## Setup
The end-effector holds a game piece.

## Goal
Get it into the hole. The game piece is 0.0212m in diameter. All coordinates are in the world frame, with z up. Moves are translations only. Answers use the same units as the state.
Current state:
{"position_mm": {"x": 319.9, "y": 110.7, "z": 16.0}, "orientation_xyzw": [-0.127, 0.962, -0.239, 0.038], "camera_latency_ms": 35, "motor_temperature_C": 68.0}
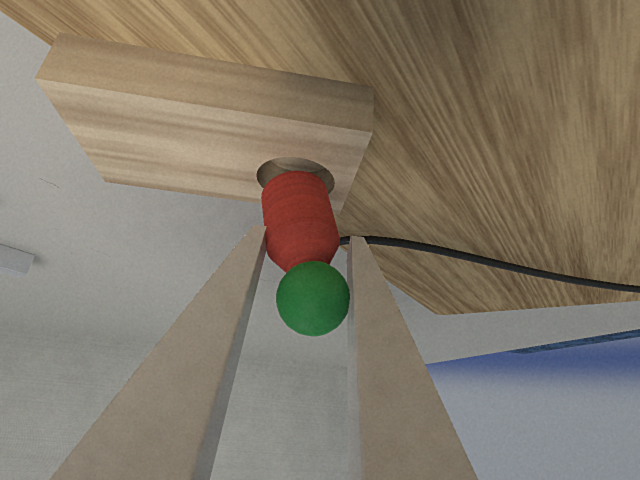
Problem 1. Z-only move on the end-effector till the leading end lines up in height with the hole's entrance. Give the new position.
{"x": 319.9, "y": 110.7, "z": 12.3}

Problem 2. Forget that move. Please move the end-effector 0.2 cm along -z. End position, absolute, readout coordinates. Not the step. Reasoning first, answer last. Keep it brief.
Now at {"x": 319.9, "y": 110.7, "z": 16.0}
Move by {"x": 0.0, "y": 0.0, "z": -2.0}
x: 319.9 + 0.0 = 319.9
y: 110.7 + 0.0 = 110.7
z: 16.0 - 2.0 = 14.0
Answer: {"x": 319.9, "y": 110.7, "z": 14.0}
